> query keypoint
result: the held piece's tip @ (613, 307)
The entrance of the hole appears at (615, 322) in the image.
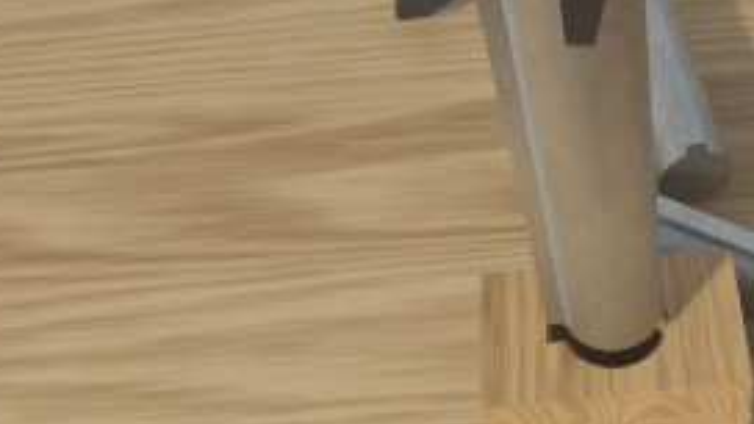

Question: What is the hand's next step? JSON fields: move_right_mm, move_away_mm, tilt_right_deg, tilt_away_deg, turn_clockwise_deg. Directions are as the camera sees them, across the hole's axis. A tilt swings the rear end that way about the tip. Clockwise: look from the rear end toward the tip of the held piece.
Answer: {"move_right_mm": 0.0, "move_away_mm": 0.1, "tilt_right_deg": 0, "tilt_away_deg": 0, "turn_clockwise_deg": 0}
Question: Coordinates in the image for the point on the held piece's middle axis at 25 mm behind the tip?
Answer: (606, 252)
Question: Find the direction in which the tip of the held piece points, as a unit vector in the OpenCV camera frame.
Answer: [0.06, 0.60, 0.80]
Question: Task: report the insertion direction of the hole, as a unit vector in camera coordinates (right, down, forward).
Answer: [0.06, 0.60, 0.80]
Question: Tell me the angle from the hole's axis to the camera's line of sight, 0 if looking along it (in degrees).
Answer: 34
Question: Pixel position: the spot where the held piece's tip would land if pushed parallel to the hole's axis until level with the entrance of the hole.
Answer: (615, 322)
